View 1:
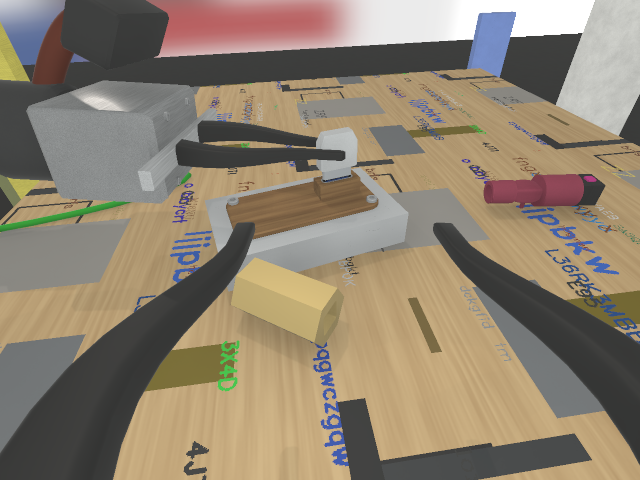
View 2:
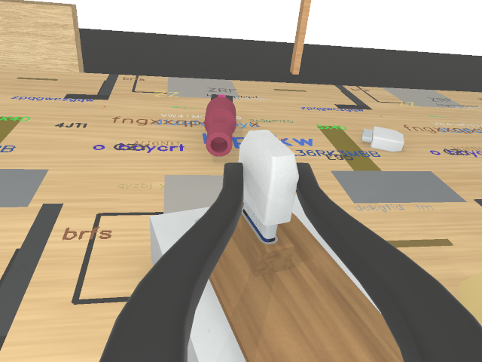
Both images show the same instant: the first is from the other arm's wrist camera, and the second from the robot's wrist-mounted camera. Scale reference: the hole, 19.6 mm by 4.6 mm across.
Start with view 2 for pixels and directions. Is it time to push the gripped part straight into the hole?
Yes. It's lined up and straight, so slide it straight in.
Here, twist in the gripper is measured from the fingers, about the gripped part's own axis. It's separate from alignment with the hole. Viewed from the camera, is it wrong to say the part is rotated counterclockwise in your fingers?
No
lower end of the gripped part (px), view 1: [336, 176]
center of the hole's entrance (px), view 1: [336, 178]
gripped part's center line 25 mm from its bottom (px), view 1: [336, 139]
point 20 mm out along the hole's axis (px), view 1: [336, 148]
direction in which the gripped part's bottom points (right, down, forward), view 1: [0.03, 0.78, 0.62]
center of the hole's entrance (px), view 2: [258, 224]
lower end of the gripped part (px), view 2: [258, 221]
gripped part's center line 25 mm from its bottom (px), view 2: [268, 156]
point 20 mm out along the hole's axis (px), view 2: [265, 173]
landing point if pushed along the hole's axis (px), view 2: [258, 224]
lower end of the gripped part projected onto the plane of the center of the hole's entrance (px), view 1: [336, 178]
